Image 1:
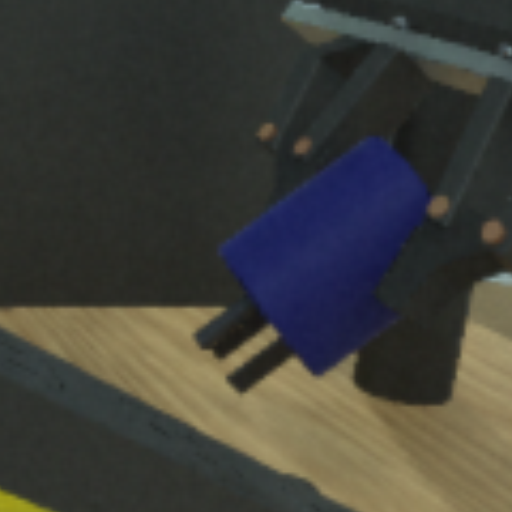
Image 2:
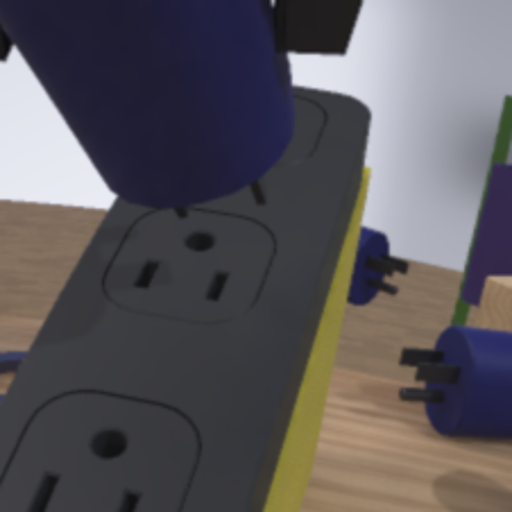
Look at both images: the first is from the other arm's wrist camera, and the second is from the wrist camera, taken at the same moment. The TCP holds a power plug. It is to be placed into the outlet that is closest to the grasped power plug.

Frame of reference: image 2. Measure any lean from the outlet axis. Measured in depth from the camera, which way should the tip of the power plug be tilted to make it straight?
Toward the camera
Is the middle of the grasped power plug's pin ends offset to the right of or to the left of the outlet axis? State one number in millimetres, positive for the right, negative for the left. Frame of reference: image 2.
+5.5
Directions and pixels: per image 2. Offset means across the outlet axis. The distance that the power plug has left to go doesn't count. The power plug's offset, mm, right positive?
5.5 mm
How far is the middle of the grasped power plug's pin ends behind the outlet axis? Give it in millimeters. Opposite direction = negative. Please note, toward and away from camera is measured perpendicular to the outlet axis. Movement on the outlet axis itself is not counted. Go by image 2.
+0.5
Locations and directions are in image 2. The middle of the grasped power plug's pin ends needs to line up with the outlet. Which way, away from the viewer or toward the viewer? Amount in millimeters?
Toward, 0.5 mm
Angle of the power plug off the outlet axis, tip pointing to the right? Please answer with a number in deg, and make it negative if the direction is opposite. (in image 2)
+15
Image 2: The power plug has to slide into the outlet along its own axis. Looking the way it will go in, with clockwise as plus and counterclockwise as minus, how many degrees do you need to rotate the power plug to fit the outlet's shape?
+15°
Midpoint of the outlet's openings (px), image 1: (181, 440)
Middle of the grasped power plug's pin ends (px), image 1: (211, 357)
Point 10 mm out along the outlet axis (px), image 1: (205, 403)
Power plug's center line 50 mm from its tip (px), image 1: (390, 224)
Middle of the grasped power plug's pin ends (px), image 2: (222, 173)
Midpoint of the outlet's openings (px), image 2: (190, 260)
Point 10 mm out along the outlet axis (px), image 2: (189, 217)
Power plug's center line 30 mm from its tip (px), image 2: (165, 46)
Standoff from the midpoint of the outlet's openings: 19.0 mm
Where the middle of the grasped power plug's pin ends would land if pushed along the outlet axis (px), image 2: (221, 258)
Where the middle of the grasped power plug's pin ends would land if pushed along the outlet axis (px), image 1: (167, 428)
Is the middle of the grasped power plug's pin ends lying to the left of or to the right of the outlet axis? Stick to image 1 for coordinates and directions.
Left
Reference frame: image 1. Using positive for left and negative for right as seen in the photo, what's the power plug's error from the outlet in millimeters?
+4.2 mm
